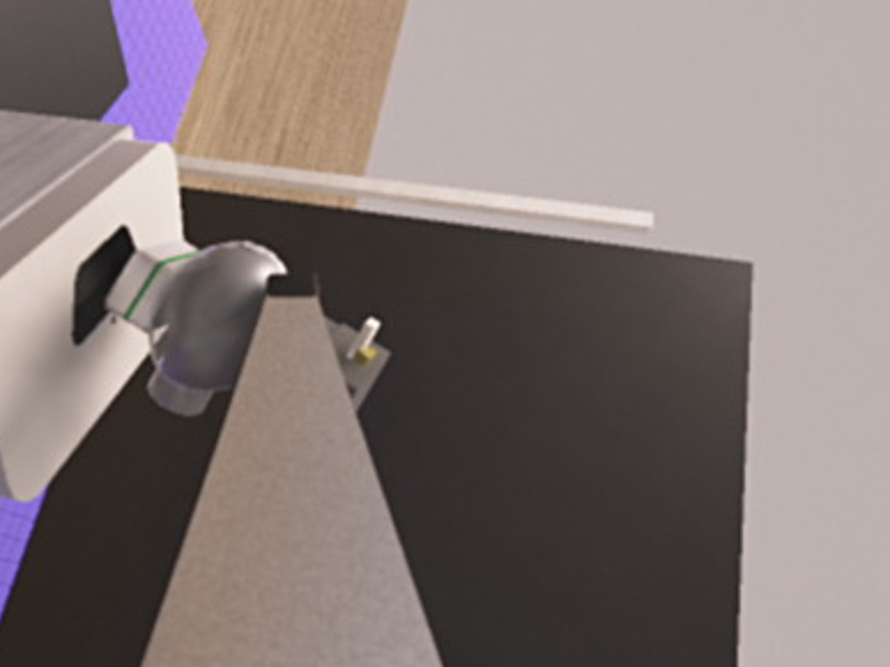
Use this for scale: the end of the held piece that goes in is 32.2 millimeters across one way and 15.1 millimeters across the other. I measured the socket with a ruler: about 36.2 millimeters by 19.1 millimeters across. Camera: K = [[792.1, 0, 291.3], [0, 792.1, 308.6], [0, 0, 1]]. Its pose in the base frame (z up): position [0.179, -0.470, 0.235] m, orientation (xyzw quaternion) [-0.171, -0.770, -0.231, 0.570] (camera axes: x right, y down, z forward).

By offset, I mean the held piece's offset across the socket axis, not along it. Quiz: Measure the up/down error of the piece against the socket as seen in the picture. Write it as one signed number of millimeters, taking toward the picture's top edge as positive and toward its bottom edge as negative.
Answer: +4 mm
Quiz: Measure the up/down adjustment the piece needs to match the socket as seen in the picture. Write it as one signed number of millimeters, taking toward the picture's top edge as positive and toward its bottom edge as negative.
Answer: -4 mm
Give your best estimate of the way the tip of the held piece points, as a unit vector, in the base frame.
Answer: [-0.19, -0.33, -0.93]
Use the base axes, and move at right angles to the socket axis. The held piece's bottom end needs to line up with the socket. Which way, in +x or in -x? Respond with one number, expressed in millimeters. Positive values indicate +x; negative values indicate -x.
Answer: 7
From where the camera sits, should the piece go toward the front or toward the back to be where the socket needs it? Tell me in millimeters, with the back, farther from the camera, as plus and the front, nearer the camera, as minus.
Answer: -5 mm
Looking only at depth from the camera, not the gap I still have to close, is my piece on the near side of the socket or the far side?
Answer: It's on the far side.
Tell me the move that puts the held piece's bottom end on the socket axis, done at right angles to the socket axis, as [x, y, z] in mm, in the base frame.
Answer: [6.6, 0.1, 0.0]
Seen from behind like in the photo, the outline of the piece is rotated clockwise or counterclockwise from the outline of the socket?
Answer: clockwise
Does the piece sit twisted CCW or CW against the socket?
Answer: It sits twisted 20° CW.
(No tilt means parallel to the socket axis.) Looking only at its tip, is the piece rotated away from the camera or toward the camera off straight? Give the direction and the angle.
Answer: Toward the camera, 2°
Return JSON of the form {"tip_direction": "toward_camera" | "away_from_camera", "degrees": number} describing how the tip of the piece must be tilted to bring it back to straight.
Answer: {"tip_direction": "away_from_camera", "degrees": 2}
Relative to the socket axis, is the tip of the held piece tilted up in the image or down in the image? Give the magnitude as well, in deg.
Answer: 22° up
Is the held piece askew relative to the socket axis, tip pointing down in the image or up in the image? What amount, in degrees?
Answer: 22° up
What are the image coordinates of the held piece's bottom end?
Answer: (148, 269)
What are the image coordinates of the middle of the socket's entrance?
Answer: (106, 277)
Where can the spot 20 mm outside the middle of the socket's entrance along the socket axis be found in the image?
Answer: (183, 290)
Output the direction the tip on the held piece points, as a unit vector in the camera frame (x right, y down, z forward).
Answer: [-0.83, -0.52, 0.20]
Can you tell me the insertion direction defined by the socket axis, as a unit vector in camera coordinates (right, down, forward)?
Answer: [-0.96, -0.16, 0.24]
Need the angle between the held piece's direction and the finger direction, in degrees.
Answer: 63
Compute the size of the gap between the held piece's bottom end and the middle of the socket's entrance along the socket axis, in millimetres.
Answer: 8
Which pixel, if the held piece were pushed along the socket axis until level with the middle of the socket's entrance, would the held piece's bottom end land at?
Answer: (119, 264)
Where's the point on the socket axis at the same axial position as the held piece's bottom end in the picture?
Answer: (136, 282)
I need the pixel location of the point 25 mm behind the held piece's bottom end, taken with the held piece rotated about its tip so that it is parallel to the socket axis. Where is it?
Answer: (244, 284)
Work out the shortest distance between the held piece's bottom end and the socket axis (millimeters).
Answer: 7
